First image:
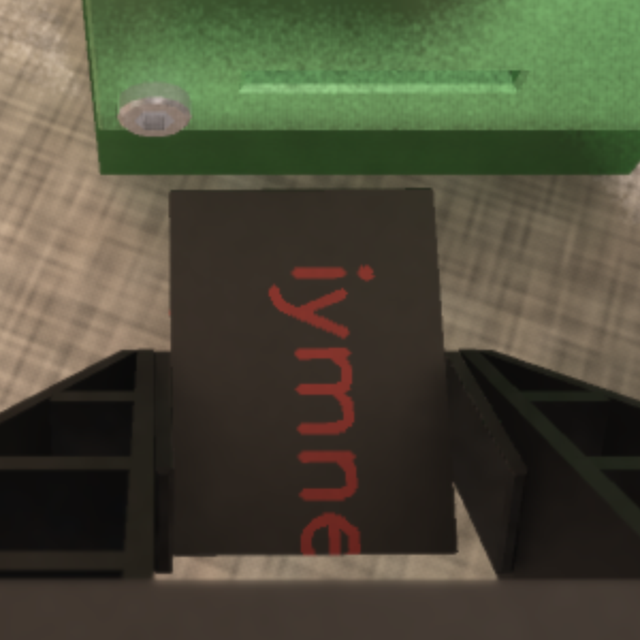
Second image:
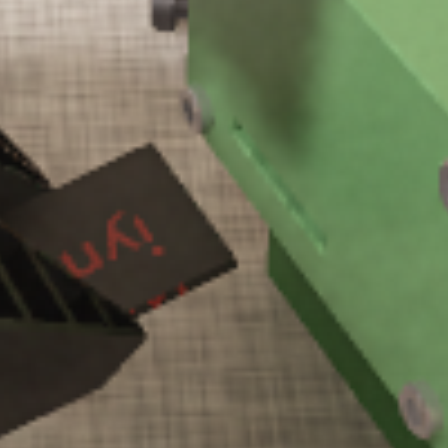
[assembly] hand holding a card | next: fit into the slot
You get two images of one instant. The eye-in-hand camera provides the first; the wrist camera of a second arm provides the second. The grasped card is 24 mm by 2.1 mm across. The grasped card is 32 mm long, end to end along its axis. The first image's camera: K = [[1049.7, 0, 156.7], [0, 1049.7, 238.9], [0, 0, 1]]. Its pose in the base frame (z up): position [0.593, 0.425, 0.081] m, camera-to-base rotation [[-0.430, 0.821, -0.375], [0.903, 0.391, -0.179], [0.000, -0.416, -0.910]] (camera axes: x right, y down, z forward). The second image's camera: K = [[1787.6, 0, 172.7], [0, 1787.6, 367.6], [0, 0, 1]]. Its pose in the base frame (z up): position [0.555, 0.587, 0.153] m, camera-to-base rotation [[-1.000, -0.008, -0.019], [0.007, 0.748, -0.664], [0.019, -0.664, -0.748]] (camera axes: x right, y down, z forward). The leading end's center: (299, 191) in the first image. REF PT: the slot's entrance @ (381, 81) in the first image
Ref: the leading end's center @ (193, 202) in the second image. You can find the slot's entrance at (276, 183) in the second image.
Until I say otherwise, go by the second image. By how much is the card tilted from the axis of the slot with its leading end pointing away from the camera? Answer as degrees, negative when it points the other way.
-8.3
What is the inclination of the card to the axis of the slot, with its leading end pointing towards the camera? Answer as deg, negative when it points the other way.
8.3
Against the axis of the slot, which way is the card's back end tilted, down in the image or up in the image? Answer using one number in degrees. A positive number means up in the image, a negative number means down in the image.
-8.4
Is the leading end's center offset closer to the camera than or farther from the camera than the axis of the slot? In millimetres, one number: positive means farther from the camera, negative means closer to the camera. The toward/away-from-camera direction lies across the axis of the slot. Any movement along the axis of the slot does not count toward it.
9.4
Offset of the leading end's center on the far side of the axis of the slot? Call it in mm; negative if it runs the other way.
9.4
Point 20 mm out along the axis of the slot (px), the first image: (403, 289)
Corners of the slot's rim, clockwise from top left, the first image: (246, 74), (522, 74), (513, 89), (244, 89)
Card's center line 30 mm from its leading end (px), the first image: (313, 530)
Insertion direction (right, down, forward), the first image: [0.00, -0.91, 0.42]
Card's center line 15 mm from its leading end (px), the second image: (90, 253)
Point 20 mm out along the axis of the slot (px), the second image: (131, 229)
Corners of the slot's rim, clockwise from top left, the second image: (232, 117), (324, 237), (322, 252), (231, 132)
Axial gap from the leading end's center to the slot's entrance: 7.8 mm
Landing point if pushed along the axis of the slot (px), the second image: (247, 185)
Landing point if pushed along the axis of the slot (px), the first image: (295, 118)
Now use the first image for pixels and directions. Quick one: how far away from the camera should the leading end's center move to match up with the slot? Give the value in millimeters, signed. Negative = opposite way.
-4.7
